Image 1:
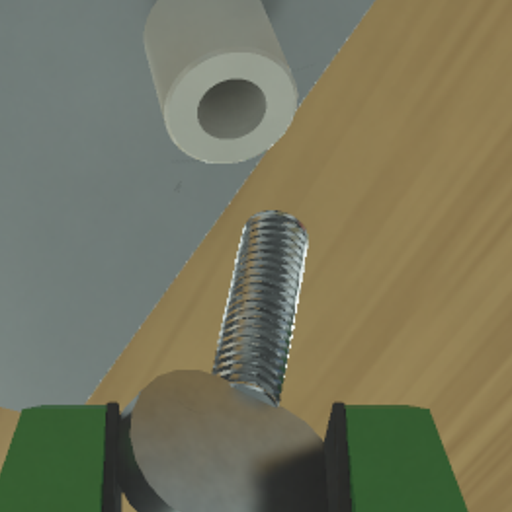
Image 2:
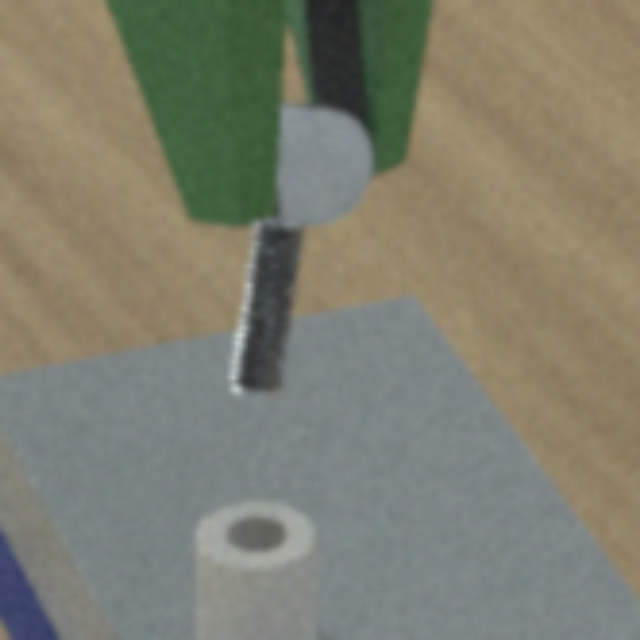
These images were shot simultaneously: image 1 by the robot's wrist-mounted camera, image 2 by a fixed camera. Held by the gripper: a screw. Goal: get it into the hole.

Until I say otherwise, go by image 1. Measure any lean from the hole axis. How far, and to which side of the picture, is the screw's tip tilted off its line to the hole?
21° to the right

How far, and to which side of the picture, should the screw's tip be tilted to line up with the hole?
21° to the left

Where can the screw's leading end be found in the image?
(276, 233)

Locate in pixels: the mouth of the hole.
(231, 109)

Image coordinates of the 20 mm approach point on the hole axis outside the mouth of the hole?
(275, 236)

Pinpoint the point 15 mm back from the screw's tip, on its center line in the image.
(250, 361)

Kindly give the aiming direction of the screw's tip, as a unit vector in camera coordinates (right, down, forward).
[0.18, -0.78, 0.59]

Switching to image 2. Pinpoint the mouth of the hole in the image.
(256, 534)

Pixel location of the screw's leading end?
(255, 390)

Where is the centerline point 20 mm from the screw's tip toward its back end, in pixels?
(281, 214)

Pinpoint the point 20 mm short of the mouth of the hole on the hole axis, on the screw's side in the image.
(254, 387)

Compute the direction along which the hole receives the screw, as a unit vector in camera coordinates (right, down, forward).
[-0.03, 0.75, 0.66]

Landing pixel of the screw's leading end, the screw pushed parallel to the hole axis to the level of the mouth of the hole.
(257, 535)

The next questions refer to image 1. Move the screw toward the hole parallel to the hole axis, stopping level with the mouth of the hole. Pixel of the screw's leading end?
(233, 108)

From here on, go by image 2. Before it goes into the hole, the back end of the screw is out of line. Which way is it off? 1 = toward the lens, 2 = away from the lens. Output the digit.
2
